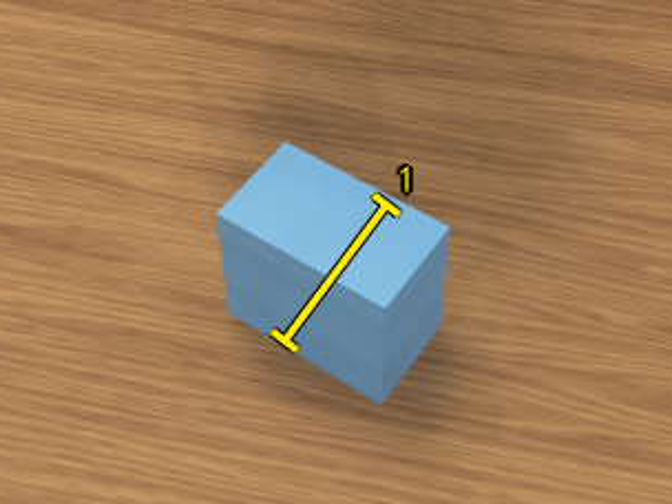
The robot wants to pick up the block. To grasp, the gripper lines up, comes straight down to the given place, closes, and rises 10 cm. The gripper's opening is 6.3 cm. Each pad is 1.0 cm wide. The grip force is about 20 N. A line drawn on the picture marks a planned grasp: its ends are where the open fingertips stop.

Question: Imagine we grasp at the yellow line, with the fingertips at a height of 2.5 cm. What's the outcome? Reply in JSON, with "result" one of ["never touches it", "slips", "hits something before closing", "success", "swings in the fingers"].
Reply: {"result": "success"}
